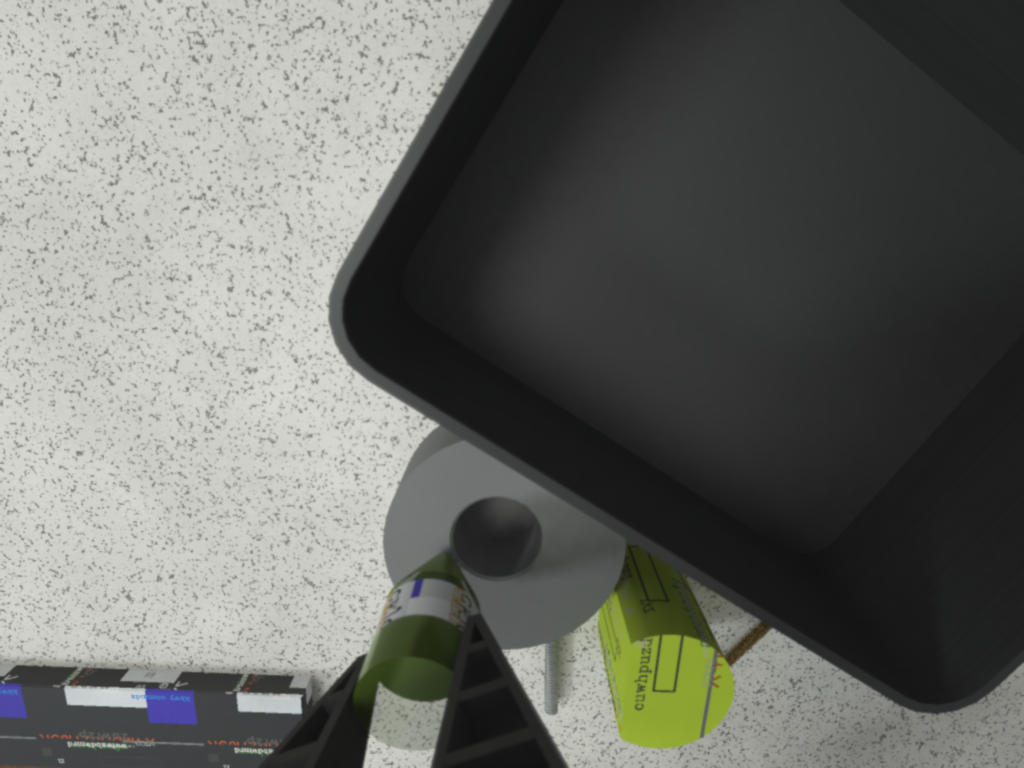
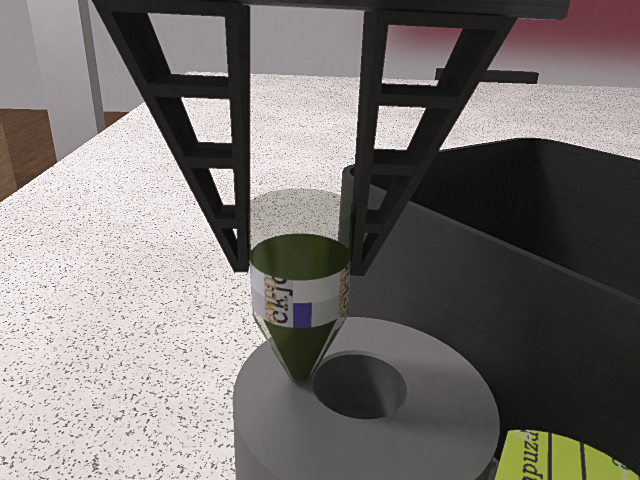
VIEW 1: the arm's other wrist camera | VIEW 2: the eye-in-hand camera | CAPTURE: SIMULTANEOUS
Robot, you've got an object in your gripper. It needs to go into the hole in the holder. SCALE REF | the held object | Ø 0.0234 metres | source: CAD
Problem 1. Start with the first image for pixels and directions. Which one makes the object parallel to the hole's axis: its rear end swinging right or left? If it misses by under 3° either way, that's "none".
none
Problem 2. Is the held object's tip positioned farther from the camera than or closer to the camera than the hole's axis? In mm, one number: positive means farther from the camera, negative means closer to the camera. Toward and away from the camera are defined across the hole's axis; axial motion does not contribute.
7.9
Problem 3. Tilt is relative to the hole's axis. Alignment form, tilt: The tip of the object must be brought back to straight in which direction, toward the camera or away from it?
The tip must be brought back 2° away from the camera.
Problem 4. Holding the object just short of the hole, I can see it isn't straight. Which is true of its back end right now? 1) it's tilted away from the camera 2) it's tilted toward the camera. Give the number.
1
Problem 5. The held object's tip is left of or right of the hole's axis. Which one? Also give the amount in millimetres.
left, 14.0 mm
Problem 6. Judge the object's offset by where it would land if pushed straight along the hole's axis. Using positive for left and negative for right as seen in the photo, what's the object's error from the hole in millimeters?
+14.0 mm
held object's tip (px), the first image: (444, 561)
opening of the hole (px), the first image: (497, 539)
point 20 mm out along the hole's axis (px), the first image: (495, 582)
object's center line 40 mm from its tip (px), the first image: (419, 672)
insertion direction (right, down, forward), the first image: [0.00, -0.27, 0.96]
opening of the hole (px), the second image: (360, 381)
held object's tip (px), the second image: (300, 376)
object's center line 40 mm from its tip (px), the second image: (300, 240)
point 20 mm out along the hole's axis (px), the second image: (366, 318)
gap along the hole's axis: 1.3 mm
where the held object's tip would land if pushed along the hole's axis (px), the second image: (300, 380)
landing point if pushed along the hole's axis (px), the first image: (444, 558)
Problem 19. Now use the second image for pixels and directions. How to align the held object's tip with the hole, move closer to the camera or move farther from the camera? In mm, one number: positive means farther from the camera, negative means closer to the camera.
1.3
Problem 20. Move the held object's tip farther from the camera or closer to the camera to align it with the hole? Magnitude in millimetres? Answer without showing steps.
farther, 1.3 mm
